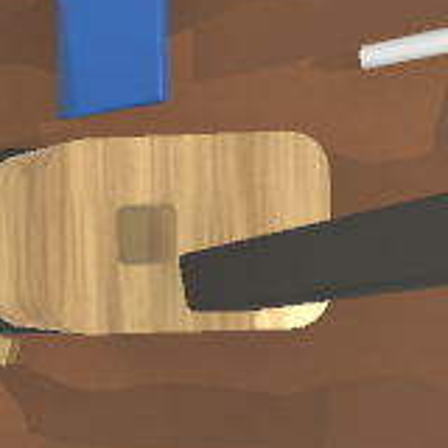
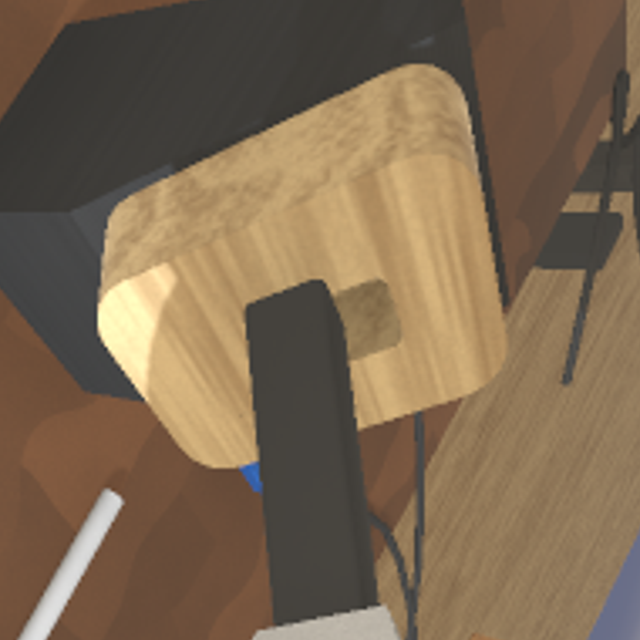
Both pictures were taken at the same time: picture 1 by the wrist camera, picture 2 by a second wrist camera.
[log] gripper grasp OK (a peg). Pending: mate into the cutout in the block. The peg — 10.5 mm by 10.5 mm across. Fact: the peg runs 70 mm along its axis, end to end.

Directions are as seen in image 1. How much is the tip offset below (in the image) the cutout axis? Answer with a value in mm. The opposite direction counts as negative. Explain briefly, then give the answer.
Tip at [213, 282], cutout at [148, 234]
Gap along the axis ≈ 6.3 mm
Pushed straight in, it lands at [179, 282]
Its miss has a component of 48.2 px down in the image
Scale that way ≈ 5.44 px/mm
Offset = 48.2 / 5.44 = 8.9 mm
So: 8.9
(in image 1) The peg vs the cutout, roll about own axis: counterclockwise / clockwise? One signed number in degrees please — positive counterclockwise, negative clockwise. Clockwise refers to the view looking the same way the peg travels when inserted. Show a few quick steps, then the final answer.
Across its tip, its midline runs from [208, 253] to [219, 312]
Matched to the cutout, that would run from [207, 253] to [220, 312]
So it's rolled about 1° clockwise
So: -1
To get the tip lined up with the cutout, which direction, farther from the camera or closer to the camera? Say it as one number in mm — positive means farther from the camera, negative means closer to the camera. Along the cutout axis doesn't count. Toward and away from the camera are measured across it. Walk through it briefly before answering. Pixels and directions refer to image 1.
Image 1: tip at [213, 282], cutout at [148, 234]
Image 2: tip at [295, 320], cutout at [355, 326]
Let g be the gap along the axis, d the offset away from image 1's camera, and s the offset downward in image 1
s ≈ 8.9 mm
In image 1 it looks 8.0 mm out along the axis: 0.66 g + 0.75 d - 0.03 s = 8.0
In image 2 it looks -7.3 mm across the axis (right is positive): -0.97 d - 0.23 s = -7.3
Solving: g = 6.4 mm, d = 5.4 mm
So: -5.4
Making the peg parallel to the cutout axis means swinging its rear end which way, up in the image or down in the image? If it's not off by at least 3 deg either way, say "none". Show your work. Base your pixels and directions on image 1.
Tip at [213, 282]
20 mm back along its center line: [349, 258]
If it were straight, that would be at [353, 284]
The difference has a component of 26.4 px up in the image
At about 6.98 px/mm, that's 26.4 / 6.98 = 3.8 mm
Its rear end leans asin(3.8 / 20) = 11° that way, so its tip points down in the image
So: Down
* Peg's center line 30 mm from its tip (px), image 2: [320, 542]
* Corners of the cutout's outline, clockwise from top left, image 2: [302, 307], [384, 276], [405, 344], [329, 370]
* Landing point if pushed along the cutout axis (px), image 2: [294, 285]
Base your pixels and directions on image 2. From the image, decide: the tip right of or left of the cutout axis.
Left
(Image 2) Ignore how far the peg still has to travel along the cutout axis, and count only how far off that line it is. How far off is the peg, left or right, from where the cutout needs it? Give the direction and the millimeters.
7.6 mm left
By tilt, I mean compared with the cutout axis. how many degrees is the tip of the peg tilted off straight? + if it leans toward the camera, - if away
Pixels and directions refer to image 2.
+10°
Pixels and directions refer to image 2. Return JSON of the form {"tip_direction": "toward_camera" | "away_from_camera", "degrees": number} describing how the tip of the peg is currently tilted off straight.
{"tip_direction": "toward_camera", "degrees": 10}
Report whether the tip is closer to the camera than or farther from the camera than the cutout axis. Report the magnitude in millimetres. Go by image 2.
Closer, 7.0 mm
